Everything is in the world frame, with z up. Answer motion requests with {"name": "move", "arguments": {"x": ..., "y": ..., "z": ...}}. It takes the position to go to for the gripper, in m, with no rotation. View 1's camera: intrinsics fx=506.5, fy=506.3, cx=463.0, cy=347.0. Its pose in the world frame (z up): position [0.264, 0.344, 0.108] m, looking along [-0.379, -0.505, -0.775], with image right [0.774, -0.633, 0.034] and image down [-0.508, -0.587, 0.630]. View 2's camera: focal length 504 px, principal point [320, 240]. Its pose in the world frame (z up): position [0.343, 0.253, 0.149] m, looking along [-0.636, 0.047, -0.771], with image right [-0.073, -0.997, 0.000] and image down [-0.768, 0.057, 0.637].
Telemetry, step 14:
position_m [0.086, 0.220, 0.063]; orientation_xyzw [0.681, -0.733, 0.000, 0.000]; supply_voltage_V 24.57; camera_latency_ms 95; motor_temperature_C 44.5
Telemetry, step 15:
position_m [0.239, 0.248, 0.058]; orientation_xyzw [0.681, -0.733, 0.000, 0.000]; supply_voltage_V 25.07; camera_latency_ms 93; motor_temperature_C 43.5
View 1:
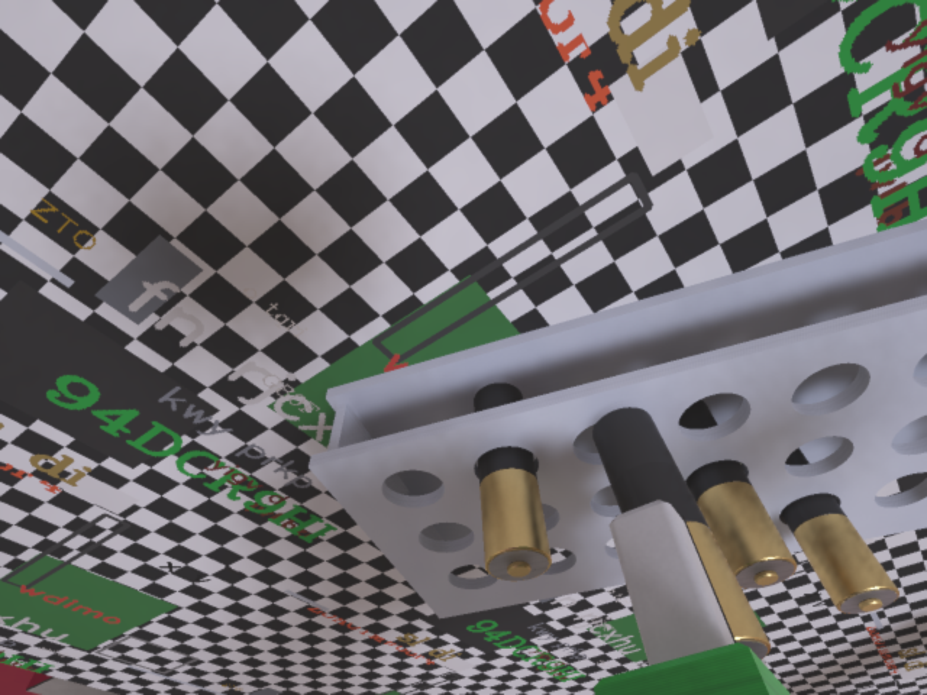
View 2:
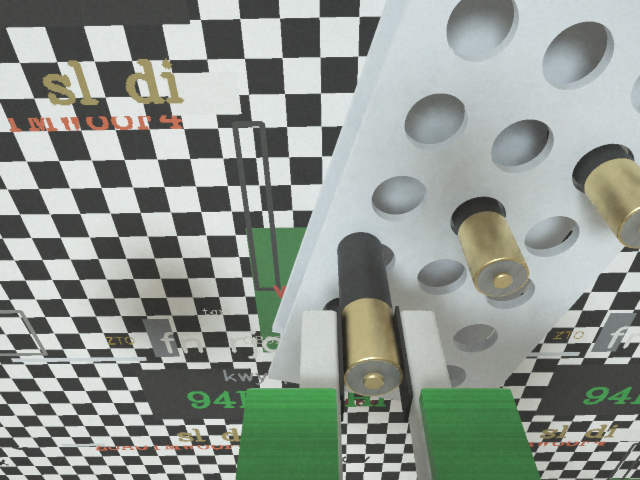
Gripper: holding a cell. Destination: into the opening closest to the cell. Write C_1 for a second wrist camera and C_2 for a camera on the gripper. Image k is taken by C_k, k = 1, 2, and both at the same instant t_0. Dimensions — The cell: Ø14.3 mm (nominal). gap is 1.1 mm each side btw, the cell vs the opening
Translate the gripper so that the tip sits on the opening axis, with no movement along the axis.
{"name": "move", "arguments": {"x": 0.233, "y": 0.245, "z": 0.058}}
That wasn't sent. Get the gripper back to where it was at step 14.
{"name": "move", "arguments": {"x": 0.086, "y": 0.220, "z": 0.063}}
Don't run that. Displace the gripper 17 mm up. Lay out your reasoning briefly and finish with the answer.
Now at [0.239, 0.248, 0.058]
Move by [0.000, 0.000, 0.017]
x: 0.239 + 0.000 = 0.239
y: 0.248 + 0.000 = 0.248
z: 0.058 + 0.017 = 0.075
=> {"name": "move", "arguments": {"x": 0.239, "y": 0.248, "z": 0.075}}
